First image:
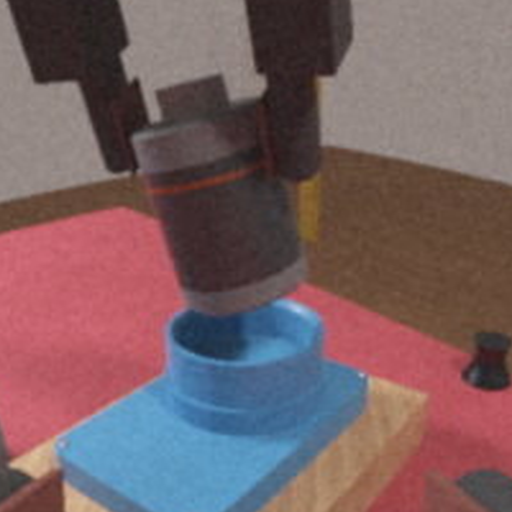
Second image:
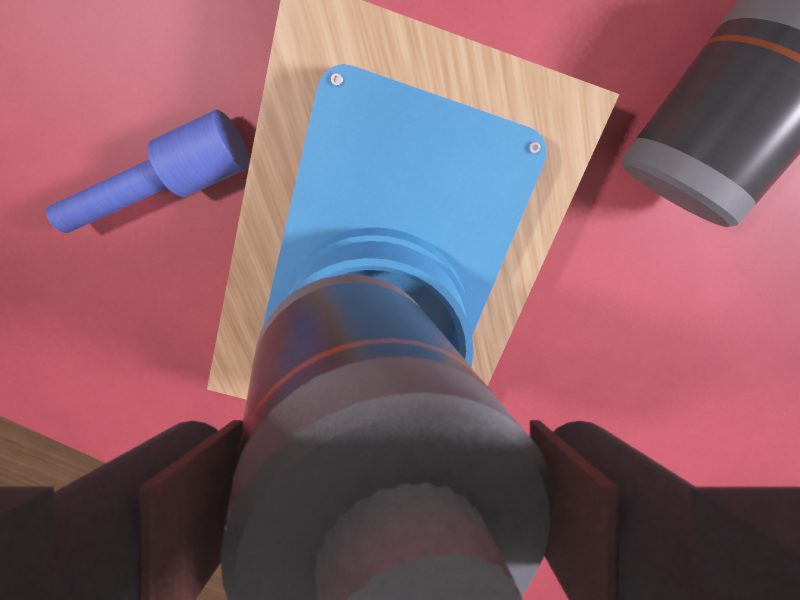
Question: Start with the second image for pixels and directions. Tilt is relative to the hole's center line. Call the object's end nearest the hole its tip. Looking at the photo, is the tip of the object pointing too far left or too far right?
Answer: It's pointing too far left.
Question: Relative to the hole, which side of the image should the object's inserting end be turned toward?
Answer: Right
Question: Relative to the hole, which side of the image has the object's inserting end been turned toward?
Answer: Left
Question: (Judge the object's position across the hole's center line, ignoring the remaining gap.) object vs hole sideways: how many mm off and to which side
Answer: 7.2 mm, left
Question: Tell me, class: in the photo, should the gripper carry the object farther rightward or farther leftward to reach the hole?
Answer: It should carry it farther rightward.
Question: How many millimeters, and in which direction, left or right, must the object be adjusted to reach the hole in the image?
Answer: 7.2 mm, right
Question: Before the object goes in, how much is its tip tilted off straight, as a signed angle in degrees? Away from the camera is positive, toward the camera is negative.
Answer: +7°
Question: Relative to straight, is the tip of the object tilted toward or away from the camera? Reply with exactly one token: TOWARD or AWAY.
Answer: AWAY
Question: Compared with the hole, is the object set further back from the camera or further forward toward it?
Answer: Further forward
